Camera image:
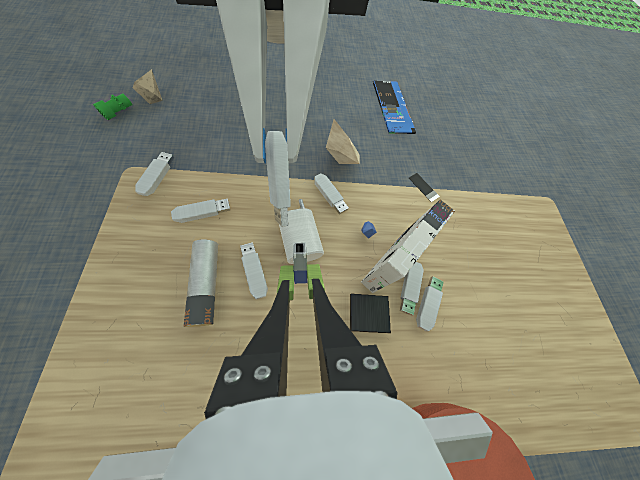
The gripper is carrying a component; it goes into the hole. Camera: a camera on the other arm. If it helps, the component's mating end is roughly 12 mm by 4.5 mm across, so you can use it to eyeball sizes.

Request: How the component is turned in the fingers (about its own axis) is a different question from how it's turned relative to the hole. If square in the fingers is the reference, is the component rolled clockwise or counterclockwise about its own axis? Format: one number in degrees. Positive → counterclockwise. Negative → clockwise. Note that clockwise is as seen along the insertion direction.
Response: 24.3

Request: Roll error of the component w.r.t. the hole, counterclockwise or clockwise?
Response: counterclockwise

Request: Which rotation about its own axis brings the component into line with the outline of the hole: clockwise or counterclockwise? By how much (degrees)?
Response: clockwise, 24.3 deg

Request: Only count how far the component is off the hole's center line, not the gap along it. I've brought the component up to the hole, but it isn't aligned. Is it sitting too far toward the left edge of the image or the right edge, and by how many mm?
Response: The left edge, 11 mm

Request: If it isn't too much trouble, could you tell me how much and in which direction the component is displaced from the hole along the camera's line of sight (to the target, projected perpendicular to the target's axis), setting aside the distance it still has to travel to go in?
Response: 2 mm toward the camera

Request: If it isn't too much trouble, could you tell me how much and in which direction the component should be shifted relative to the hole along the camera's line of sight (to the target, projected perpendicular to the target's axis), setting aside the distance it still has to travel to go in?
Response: 2 mm away from the camera

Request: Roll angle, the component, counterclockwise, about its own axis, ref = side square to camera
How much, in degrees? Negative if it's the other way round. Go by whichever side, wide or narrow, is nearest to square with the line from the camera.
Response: 19.7

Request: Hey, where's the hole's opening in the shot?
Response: (299, 247)

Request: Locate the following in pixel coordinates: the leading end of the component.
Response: (281, 223)

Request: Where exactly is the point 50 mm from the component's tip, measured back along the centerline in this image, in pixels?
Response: (275, 136)

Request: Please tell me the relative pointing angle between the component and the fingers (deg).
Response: 39.7 deg

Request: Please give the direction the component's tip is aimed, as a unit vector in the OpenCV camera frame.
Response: [-0.01, 0.89, 0.45]

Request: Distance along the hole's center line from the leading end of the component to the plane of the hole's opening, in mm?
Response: 20 mm

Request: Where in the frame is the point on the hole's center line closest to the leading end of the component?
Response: (298, 221)

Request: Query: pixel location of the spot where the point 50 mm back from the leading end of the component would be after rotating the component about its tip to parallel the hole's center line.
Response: (275, 136)

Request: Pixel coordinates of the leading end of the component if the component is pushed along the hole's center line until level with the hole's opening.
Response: (283, 250)
